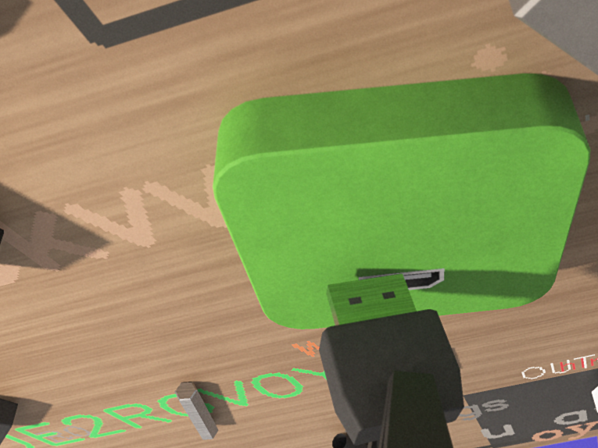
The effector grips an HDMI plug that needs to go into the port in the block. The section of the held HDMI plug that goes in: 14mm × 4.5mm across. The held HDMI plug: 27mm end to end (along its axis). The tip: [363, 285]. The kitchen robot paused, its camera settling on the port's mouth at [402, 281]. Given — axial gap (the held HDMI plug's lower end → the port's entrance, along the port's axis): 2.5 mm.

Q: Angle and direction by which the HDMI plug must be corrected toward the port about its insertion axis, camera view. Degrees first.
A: 14° counterclockwise
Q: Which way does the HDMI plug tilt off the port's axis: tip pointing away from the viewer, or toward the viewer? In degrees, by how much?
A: toward, 1 deg
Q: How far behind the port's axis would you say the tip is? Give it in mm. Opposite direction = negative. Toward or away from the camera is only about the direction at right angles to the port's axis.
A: -4
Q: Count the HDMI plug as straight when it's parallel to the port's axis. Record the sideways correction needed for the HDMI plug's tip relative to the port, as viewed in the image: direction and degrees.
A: Right, 12°
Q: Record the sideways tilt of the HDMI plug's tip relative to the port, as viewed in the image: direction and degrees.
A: Left, 12°
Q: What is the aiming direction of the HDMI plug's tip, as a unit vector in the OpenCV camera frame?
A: [-0.30, -0.76, 0.57]
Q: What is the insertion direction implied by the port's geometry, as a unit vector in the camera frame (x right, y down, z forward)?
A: [-0.10, -0.79, 0.60]
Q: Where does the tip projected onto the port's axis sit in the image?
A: [403, 293]
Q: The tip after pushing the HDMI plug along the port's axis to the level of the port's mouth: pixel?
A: [362, 273]
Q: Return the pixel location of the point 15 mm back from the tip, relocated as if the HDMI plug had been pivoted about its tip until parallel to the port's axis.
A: [369, 361]
